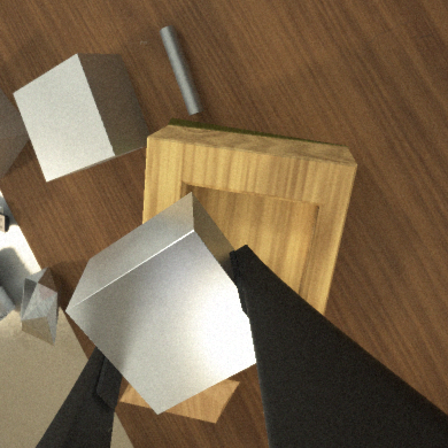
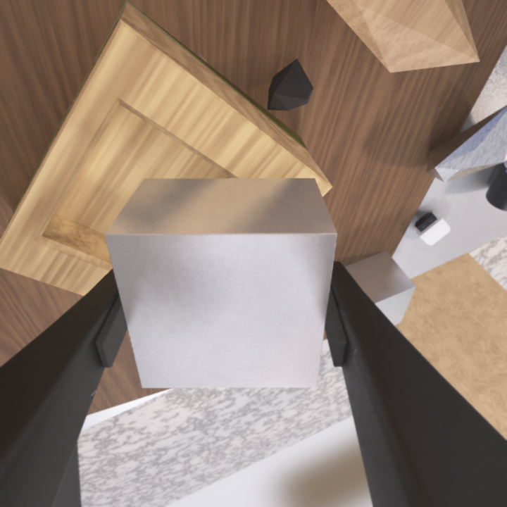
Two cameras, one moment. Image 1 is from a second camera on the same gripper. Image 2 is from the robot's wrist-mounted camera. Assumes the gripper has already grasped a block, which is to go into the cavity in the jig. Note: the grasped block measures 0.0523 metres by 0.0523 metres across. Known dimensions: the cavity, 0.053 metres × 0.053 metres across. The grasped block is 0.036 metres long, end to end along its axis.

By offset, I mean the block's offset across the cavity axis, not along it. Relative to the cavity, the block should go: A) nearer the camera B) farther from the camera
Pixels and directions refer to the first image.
A
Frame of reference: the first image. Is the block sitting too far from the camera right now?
Yes
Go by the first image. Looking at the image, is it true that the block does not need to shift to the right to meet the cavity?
No
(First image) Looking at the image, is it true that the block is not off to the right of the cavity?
Yes
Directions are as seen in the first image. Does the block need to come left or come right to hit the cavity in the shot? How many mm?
Right, 22.0 mm
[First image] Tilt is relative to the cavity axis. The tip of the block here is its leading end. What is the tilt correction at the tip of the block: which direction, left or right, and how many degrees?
Right, 14°
